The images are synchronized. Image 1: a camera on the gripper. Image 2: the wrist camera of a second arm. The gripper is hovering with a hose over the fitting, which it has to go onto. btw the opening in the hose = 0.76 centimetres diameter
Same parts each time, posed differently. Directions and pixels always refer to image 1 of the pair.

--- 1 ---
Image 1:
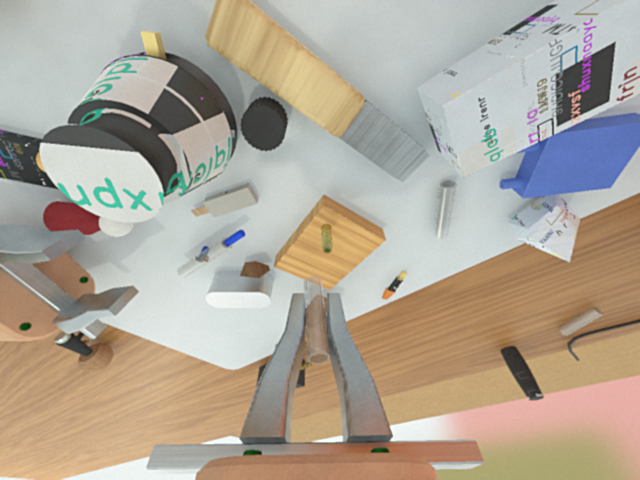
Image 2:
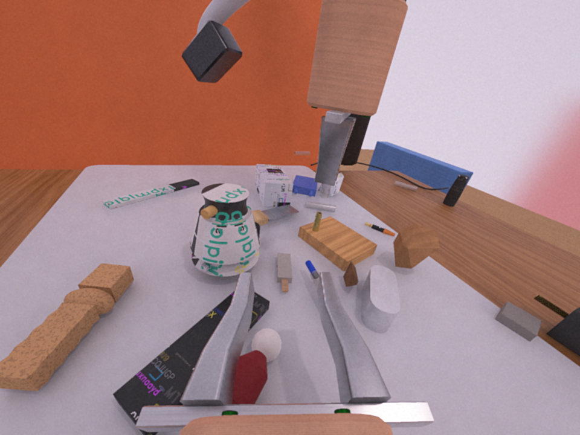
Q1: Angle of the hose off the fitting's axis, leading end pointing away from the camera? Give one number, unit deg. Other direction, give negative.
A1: 3
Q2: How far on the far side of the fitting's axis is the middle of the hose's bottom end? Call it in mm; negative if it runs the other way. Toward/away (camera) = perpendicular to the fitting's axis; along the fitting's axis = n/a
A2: 1.3
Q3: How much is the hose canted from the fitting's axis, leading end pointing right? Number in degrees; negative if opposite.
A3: -4
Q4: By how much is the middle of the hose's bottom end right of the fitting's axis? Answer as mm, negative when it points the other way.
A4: -8.7
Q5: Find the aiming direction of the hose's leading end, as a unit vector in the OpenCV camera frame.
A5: [-0.08, -0.62, 0.78]

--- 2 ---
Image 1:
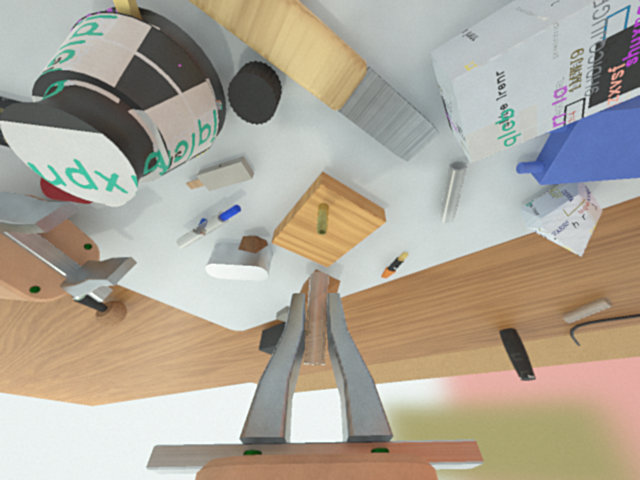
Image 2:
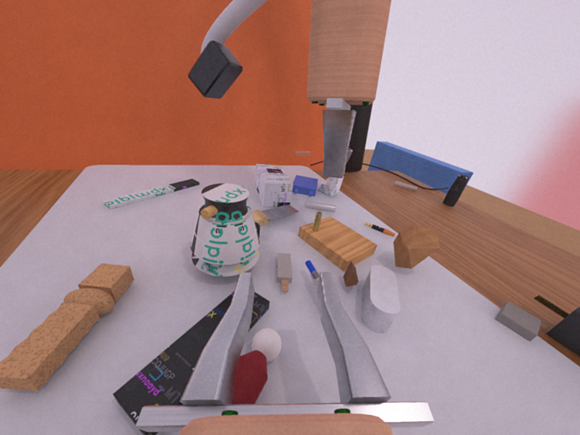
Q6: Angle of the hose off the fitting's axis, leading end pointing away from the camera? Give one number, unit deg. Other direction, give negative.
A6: -11
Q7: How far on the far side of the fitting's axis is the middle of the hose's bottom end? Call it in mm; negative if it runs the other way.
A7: 3.1
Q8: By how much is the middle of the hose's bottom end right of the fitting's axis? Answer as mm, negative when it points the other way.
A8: 0.2
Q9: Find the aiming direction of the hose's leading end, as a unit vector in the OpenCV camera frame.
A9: [0.05, -0.87, 0.49]

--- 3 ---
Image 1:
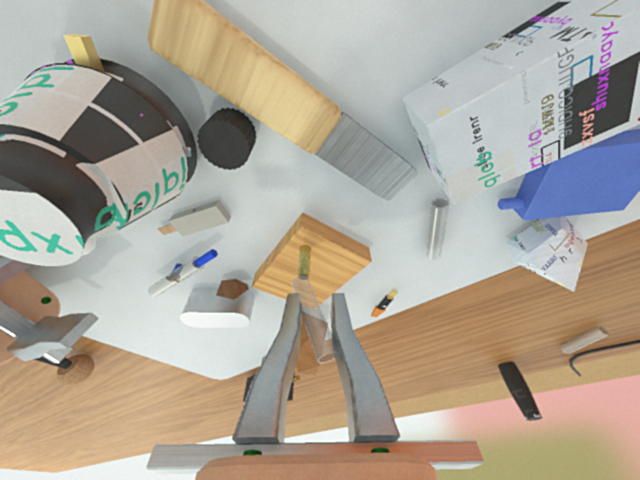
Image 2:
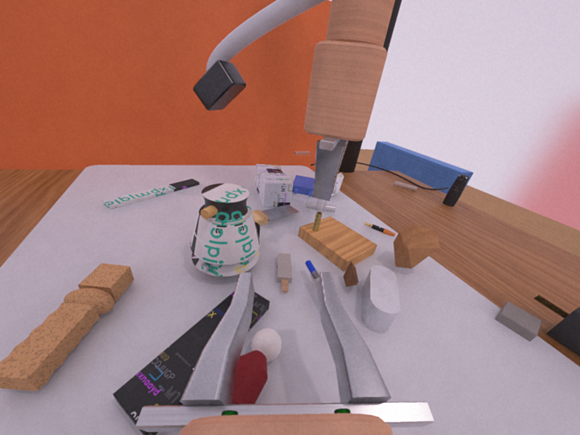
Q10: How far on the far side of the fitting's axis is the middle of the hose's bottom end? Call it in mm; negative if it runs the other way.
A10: -0.2
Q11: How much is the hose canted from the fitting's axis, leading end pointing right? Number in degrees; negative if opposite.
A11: -19
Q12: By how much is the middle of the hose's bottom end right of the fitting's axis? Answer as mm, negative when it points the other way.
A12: -1.6
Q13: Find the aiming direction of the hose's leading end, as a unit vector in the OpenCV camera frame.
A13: [-0.33, -0.65, 0.68]

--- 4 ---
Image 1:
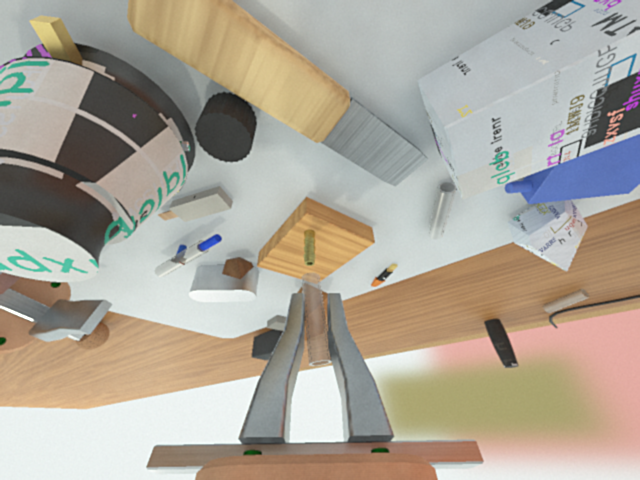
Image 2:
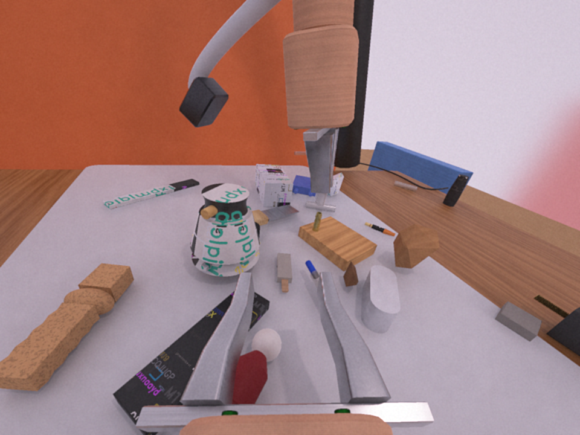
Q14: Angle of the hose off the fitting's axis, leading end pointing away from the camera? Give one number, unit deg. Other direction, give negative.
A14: 0
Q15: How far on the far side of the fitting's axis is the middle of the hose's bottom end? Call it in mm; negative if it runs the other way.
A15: -1.9
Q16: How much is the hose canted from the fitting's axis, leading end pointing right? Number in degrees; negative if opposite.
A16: -6
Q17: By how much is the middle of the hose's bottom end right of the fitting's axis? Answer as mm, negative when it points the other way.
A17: 0.5
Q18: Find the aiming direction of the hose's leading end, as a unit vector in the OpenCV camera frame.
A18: [-0.12, -0.80, 0.59]

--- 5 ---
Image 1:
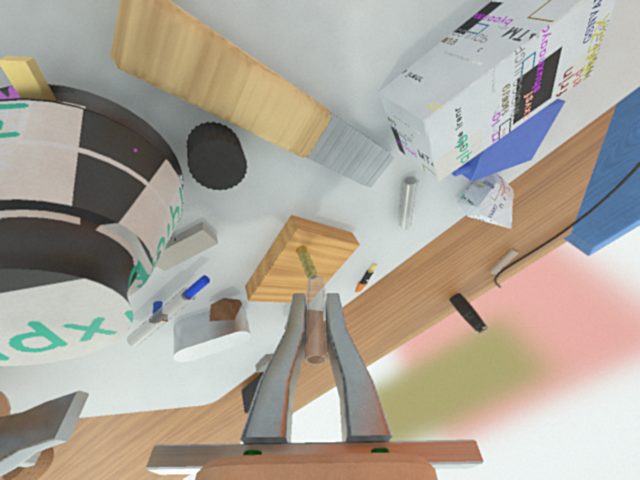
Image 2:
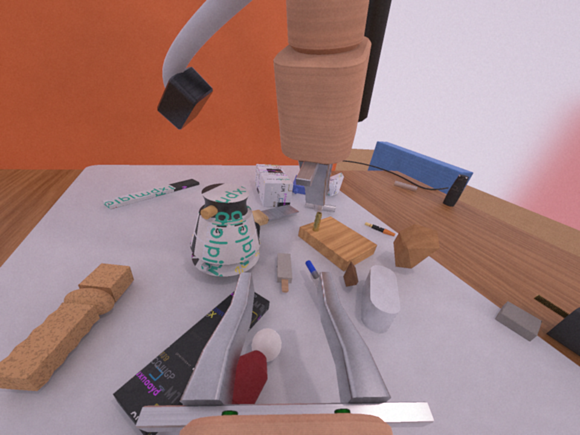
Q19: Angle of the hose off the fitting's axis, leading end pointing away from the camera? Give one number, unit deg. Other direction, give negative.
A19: 10
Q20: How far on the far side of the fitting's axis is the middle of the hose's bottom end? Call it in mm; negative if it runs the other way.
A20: -2.6
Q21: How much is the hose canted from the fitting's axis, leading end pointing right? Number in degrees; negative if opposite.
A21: 18
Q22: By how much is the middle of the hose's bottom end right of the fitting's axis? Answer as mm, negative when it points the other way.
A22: 0.6
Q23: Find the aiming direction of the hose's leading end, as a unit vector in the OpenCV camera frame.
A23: [-0.01, -0.66, 0.75]
